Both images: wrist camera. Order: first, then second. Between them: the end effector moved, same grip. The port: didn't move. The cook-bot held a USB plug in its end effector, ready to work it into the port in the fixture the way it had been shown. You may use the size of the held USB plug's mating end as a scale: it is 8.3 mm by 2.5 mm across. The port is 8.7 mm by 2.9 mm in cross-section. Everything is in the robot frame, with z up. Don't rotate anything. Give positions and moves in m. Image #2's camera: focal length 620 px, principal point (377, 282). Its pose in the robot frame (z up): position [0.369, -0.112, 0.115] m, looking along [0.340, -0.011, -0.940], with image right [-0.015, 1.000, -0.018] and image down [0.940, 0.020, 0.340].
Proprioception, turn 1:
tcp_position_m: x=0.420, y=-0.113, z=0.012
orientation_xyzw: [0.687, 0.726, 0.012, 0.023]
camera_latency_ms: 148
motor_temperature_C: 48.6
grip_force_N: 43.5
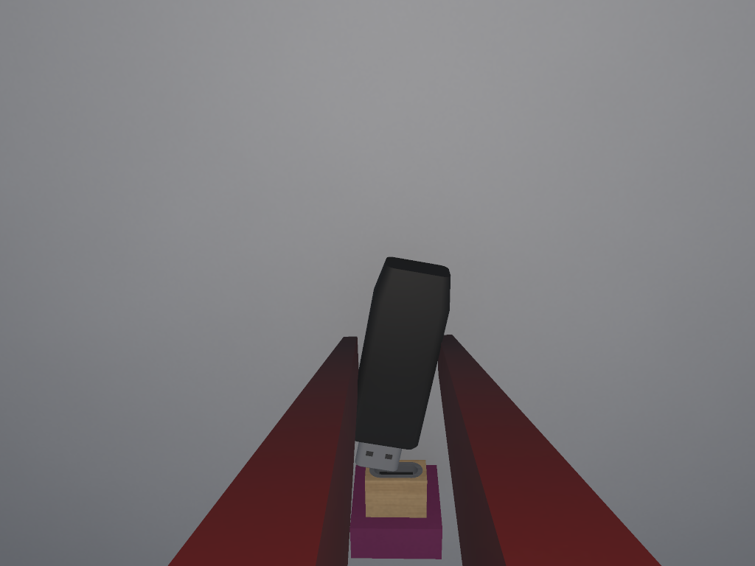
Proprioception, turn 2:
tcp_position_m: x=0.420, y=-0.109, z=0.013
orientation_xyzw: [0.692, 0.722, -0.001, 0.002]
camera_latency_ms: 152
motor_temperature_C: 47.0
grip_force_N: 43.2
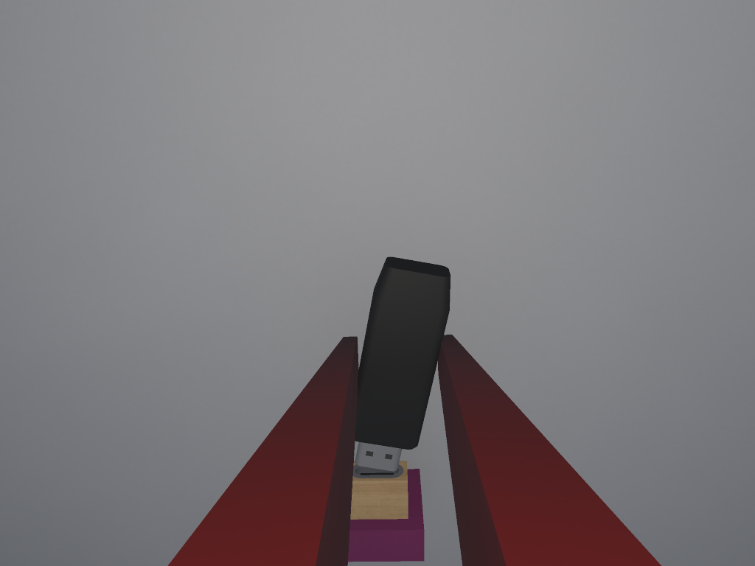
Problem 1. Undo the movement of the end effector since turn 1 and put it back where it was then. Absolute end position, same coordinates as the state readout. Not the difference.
x=0.420, y=-0.113, z=0.012

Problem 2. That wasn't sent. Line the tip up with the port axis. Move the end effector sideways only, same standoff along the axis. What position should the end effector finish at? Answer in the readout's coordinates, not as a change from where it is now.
x=0.420, y=-0.109, z=0.010
